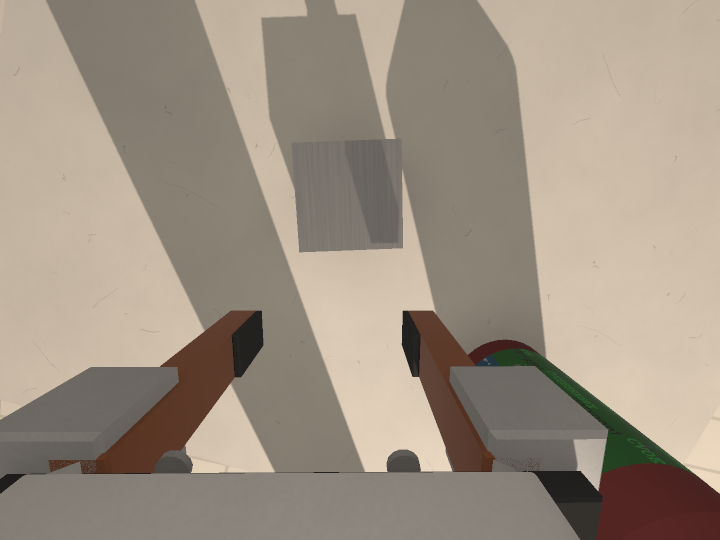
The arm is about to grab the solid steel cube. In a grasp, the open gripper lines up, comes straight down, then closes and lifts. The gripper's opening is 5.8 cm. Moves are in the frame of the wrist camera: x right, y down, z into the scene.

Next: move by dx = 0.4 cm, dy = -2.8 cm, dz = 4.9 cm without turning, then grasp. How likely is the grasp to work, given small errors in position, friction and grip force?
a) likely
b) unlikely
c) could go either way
b
